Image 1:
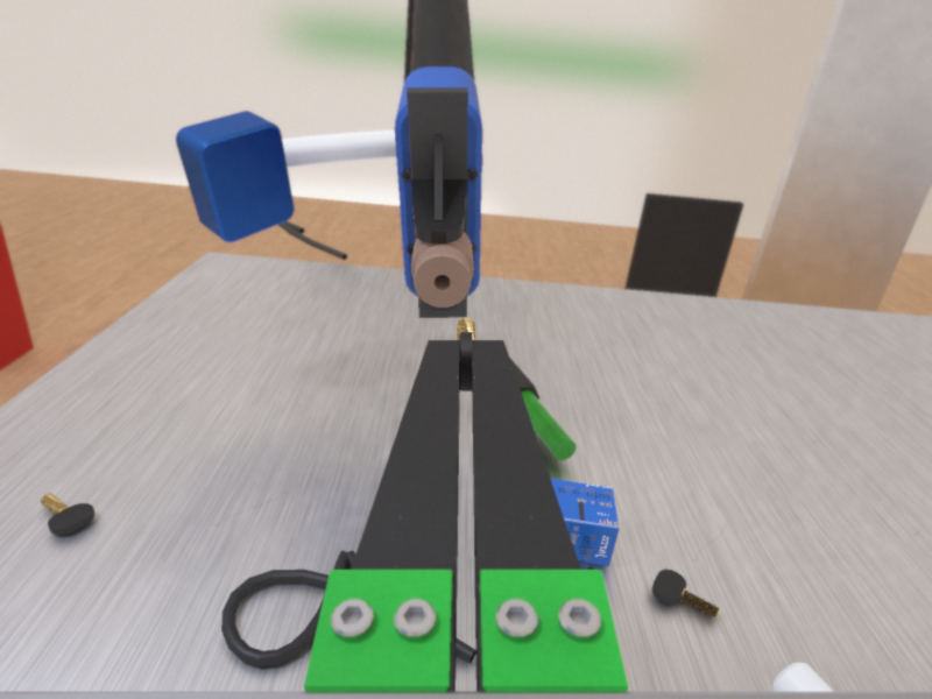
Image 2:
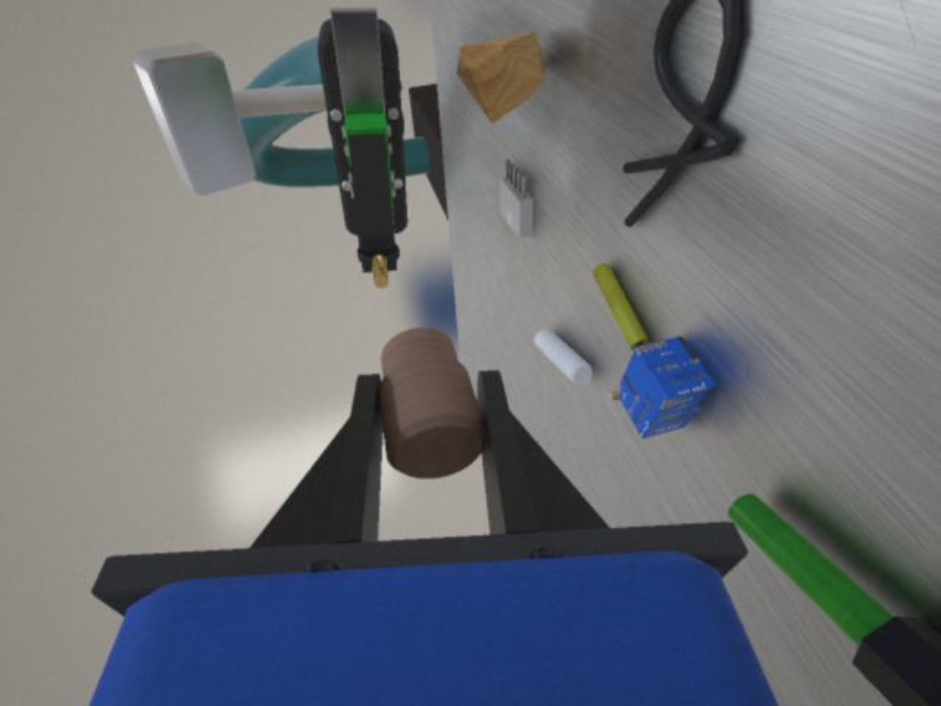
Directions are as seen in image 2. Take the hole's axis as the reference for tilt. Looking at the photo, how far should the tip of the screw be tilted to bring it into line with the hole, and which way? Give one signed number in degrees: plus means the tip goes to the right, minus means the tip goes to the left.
2°
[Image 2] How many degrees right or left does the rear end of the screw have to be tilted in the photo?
2° left.
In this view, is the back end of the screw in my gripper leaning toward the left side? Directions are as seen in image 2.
No
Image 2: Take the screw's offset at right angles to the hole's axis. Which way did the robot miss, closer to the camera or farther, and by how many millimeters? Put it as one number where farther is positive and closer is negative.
+6 mm
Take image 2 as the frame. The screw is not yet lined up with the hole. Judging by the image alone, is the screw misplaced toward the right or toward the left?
Toward the left
